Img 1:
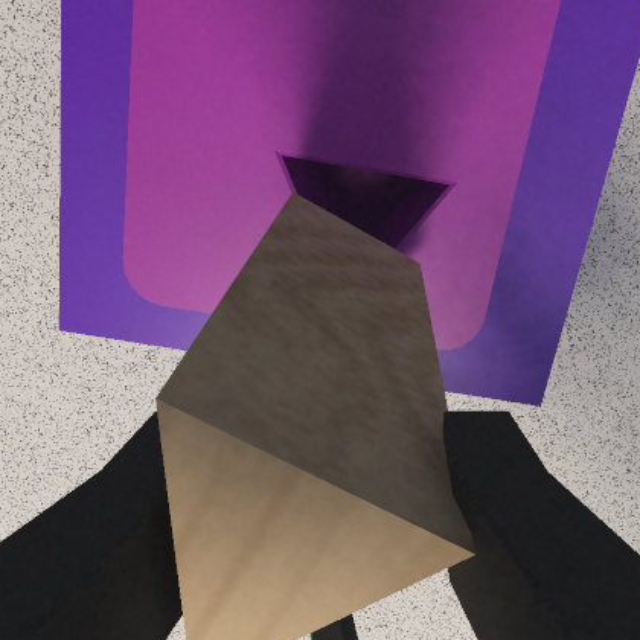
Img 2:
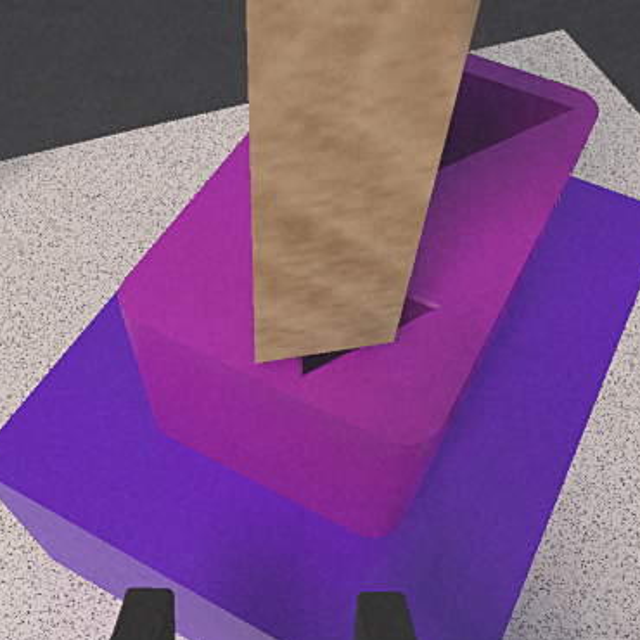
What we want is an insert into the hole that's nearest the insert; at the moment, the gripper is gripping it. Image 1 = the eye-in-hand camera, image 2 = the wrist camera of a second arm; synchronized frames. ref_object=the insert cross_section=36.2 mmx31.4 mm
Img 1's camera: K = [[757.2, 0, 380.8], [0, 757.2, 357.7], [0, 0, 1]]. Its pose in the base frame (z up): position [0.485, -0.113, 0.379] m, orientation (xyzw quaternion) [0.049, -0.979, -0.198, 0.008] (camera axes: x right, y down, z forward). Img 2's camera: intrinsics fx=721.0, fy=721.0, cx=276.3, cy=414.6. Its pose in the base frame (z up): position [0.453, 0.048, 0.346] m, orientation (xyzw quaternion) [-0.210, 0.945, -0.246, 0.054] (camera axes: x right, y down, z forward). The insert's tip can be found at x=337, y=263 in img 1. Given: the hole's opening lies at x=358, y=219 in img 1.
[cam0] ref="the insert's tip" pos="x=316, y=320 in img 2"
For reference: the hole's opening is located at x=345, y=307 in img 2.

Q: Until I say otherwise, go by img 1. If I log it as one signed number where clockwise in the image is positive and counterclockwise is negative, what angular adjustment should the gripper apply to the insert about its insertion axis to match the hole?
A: -19.9°
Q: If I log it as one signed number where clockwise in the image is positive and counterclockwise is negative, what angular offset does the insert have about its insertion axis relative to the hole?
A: 19.9°
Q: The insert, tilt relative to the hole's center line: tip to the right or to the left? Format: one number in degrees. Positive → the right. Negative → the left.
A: -0.2
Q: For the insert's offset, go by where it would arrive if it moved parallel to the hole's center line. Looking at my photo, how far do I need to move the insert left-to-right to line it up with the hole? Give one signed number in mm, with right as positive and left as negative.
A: +5.2 mm
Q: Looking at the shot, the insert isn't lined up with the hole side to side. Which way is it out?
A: Left
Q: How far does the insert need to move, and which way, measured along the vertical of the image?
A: 10.3 mm toward the top
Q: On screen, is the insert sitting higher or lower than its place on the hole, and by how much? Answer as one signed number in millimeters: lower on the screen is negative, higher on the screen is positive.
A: -10.3 mm
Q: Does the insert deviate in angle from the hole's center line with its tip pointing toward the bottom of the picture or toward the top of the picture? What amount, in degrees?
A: down, 1.3 deg
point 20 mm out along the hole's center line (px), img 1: x=355, y=238
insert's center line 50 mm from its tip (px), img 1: x=323, y=329
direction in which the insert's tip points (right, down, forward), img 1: [0.00, -0.37, 0.93]
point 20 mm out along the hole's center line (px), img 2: x=351, y=257
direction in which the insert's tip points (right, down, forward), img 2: [-0.01, 0.51, 0.86]
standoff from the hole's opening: 4.8 mm
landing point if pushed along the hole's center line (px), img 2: x=315, y=331
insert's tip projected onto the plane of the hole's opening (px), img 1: x=338, y=258
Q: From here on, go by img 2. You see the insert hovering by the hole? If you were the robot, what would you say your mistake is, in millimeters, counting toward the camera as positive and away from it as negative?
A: +9.0 mm
